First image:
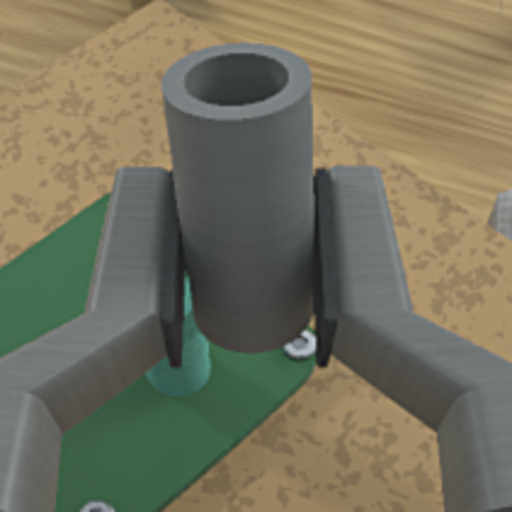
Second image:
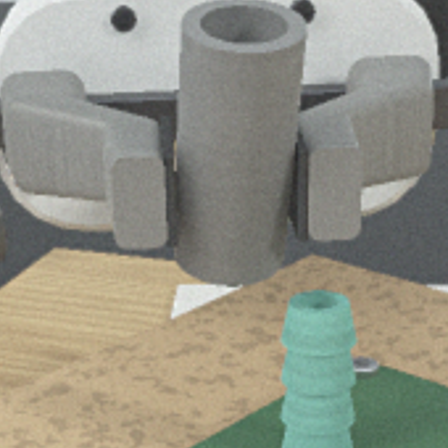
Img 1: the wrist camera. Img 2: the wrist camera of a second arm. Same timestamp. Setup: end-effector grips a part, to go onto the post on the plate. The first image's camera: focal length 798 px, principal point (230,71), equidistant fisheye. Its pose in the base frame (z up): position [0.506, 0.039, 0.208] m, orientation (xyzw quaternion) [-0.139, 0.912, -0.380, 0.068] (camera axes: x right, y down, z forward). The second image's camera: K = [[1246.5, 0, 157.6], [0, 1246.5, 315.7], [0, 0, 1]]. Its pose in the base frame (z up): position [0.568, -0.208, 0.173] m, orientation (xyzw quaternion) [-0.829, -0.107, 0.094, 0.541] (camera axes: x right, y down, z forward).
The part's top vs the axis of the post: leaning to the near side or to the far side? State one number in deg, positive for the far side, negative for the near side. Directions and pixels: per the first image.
15

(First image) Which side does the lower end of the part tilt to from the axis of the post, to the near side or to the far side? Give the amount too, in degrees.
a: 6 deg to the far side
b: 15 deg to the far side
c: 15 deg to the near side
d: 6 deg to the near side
c

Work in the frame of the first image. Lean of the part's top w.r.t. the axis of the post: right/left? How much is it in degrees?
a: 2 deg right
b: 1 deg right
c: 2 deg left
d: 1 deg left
c

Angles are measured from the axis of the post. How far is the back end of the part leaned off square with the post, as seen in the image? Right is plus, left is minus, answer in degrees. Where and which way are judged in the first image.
-2°

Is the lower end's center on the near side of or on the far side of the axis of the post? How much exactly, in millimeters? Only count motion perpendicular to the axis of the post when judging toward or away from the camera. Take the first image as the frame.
Near side, 7.3 mm
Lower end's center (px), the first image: (253,309)
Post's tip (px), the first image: (165,296)
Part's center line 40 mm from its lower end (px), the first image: (237,87)
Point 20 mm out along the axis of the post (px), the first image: (154,230)
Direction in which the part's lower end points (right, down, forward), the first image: [0.07, 0.87, 0.50]
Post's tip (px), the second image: (319,301)
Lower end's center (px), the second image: (228,254)
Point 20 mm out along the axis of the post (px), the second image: (320,185)
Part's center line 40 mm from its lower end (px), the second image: (243,33)
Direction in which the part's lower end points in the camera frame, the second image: [-0.02, 0.79, 0.62]
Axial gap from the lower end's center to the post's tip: 6.8 mm
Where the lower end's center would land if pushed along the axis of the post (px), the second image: (229,291)
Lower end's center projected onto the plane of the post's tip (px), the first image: (253,328)
